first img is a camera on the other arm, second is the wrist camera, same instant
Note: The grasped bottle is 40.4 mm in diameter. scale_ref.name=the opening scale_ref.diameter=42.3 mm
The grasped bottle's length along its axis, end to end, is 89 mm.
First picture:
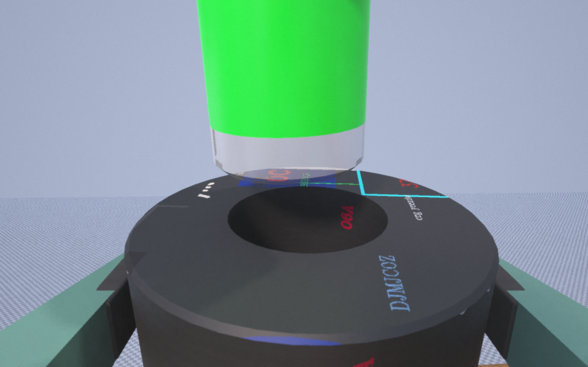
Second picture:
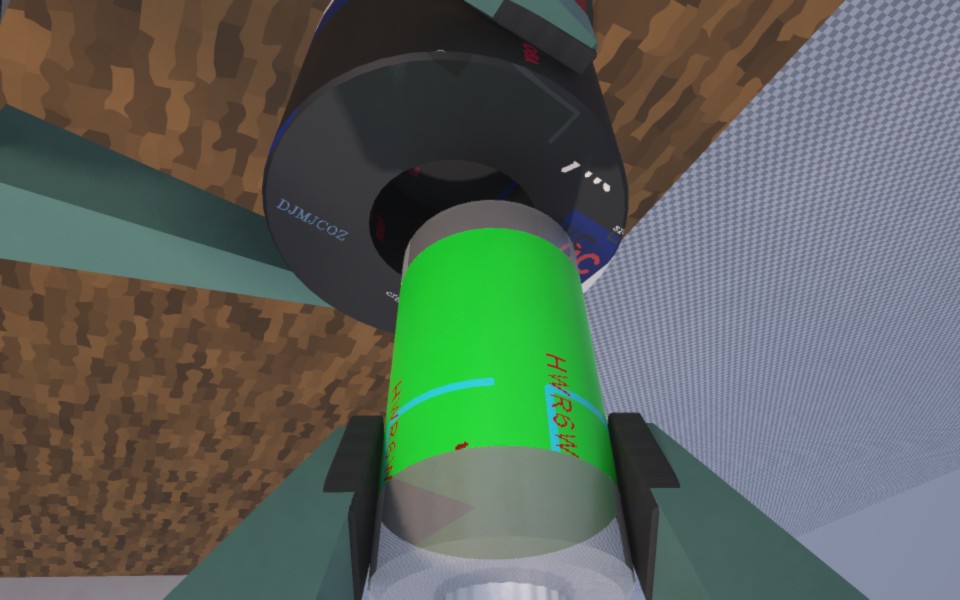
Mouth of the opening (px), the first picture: (307, 213)
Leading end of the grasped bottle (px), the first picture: (289, 161)
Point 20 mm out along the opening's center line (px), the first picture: (307, 140)
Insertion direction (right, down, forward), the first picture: [0.00, 0.94, 0.34]
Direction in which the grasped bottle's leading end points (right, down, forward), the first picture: [0.03, 0.94, 0.35]
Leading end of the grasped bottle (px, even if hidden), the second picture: (489, 264)
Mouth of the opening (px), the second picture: (453, 231)
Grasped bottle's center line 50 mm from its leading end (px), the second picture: (496, 450)
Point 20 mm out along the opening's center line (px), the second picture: (452, 288)
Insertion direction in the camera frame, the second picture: [-0.01, -0.73, 0.68]
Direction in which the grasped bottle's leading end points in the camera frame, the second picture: [-0.01, -0.71, 0.70]
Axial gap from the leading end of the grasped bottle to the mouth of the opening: 12.4 mm
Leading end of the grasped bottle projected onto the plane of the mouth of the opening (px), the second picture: (488, 230)
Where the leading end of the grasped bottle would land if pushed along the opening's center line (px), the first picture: (289, 202)

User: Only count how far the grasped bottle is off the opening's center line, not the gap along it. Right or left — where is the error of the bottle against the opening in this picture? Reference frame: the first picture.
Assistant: Left

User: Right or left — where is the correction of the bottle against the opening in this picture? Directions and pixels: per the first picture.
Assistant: Right

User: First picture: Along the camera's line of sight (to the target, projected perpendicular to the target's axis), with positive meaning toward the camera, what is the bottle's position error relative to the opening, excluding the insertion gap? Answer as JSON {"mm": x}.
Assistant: {"mm": -7.2}

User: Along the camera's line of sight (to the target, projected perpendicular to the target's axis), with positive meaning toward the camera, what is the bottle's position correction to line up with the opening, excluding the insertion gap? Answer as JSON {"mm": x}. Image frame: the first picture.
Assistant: {"mm": 7.2}

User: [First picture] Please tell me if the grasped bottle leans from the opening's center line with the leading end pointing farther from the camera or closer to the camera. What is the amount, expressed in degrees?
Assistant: Farther, 1.0°

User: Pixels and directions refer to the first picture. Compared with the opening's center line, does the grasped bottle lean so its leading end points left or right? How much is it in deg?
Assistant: Right, 1.3°
